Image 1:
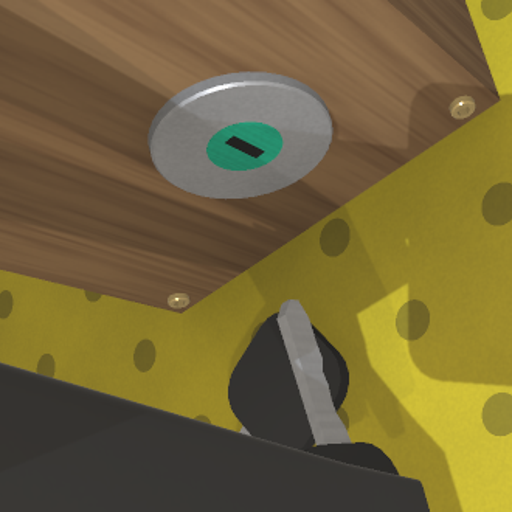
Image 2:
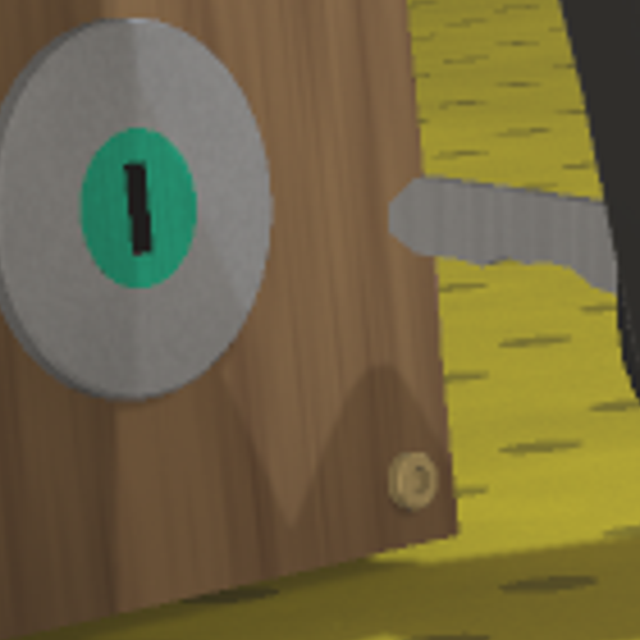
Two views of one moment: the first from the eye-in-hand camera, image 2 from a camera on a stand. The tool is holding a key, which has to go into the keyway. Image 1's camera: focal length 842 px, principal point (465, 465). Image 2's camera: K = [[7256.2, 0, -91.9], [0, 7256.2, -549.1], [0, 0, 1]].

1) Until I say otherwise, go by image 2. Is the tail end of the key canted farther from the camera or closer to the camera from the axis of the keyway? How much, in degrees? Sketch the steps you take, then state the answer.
Tip at (397, 217)
20 mm back along its center line: (580, 244)
If it were straight, that would be at (584, 217)
The difference has a component of 3.2 px closer to the camera
At about 9.08 px/mm, that's 3.2 / 9.08 = 0.4 mm
Its tail end leans asin(0.4 / 20) = 1° that way, so its tip points farther from the camera
Answer: 1 deg closer
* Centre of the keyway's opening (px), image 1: (245, 147)
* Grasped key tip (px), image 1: (290, 302)
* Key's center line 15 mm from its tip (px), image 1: (316, 387)
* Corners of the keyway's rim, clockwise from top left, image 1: (224, 142), (233, 135), (265, 151), (256, 158)
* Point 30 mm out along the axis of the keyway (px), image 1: (288, 303)
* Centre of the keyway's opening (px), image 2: (138, 208)
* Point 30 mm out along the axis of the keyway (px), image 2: (401, 208)
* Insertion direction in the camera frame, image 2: [-0.66, 0.08, 0.75]
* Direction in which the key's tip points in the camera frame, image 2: [-0.64, -0.02, 0.77]
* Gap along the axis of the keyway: 29.5 mm
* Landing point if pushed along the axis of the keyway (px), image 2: (138, 216)
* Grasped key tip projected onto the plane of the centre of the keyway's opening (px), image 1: (247, 148)
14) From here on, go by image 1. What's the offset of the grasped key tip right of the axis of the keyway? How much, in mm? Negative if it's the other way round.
0.3
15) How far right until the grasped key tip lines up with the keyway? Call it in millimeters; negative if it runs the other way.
-0.3
